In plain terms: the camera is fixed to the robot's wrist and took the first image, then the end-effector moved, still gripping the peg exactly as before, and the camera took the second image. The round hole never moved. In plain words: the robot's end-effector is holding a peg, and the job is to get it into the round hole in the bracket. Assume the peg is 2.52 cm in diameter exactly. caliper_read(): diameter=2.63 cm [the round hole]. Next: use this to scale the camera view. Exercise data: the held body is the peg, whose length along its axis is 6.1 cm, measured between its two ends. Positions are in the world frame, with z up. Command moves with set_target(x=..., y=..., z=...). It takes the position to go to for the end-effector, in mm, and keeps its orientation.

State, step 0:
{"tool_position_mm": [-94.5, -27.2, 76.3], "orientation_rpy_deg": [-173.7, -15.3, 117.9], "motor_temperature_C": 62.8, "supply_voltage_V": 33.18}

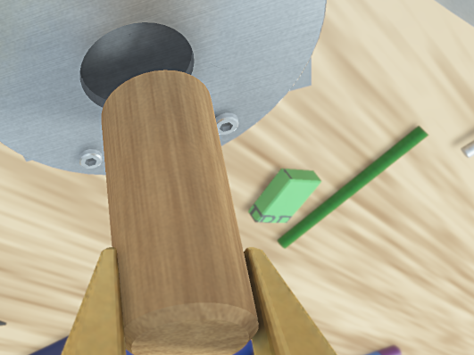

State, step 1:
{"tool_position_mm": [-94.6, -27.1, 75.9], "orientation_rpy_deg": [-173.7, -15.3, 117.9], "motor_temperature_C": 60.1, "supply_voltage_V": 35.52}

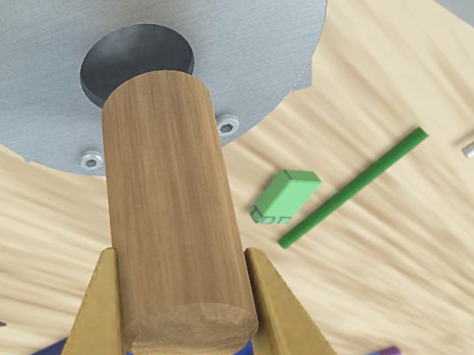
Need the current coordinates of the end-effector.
[-94.6, -27.1, 75.9]
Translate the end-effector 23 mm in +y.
set_target(x=-94.6, y=-4.1, z=75.9)
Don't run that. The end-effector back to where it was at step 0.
set_target(x=-94.5, y=-27.2, z=76.3)
